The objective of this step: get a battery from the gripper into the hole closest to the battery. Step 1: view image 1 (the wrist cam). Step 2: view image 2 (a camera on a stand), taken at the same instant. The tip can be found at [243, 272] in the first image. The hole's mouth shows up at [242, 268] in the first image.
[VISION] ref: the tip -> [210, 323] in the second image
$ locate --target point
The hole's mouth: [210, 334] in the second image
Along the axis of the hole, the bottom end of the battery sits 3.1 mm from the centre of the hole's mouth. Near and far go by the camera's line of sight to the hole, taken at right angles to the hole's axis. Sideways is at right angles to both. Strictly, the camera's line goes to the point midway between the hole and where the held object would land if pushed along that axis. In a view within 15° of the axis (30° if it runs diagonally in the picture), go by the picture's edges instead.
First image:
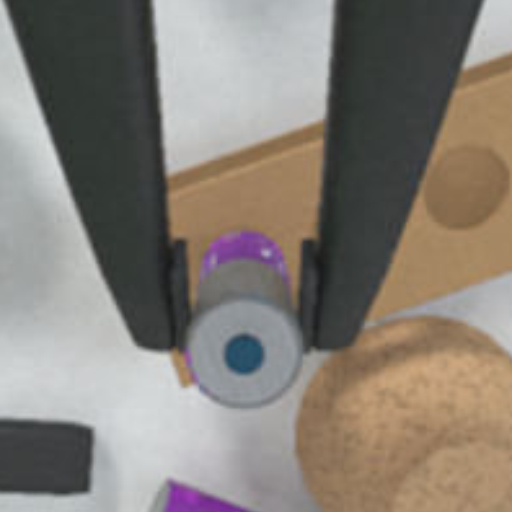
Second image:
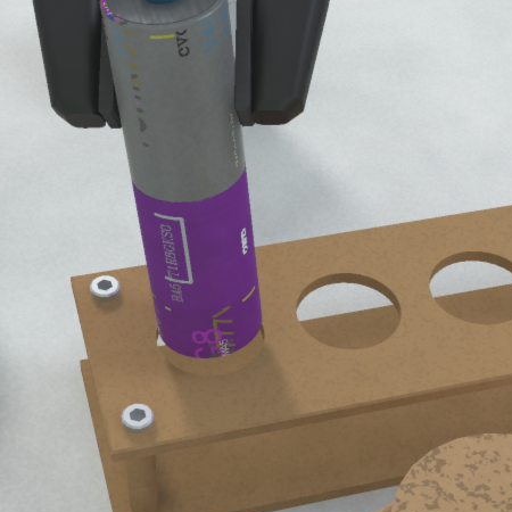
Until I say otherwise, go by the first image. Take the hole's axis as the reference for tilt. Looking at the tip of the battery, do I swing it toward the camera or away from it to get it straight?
Toward
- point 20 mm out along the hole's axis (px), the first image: [252, 293]
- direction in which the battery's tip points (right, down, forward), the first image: [0.01, -0.26, 0.97]
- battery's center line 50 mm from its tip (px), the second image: [175, 82]
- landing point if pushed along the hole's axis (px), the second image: [210, 335]
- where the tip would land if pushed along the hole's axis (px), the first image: [242, 269]
